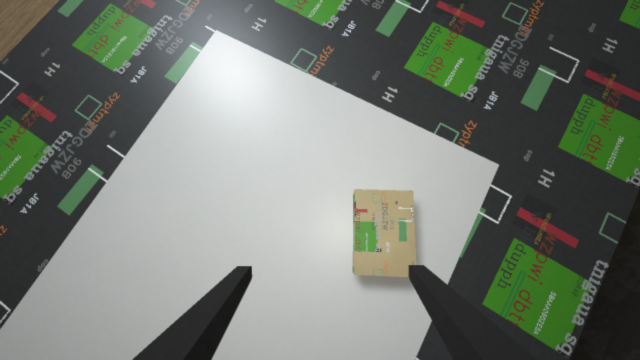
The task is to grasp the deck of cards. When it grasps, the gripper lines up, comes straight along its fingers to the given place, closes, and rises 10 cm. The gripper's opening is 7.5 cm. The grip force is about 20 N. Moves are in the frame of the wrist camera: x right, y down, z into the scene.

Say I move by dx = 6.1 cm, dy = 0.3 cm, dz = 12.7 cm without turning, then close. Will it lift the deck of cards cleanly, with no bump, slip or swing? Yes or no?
Yes

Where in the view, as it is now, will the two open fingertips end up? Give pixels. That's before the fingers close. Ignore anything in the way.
[348, 227] and [424, 226]

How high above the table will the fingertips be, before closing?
1.2 cm

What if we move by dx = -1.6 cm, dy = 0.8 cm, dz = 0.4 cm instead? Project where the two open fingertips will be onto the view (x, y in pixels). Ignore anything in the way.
[221, 284] and [372, 283]

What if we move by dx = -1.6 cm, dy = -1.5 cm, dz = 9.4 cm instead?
[263, 214] and [350, 213]

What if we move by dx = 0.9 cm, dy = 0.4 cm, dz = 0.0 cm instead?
[271, 278] and [428, 278]

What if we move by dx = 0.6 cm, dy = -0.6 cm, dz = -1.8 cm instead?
[253, 272] and [438, 271]

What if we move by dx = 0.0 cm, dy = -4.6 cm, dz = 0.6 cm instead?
[255, 176] and [404, 174]

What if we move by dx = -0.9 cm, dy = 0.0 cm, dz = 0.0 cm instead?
[232, 271] and [388, 270]
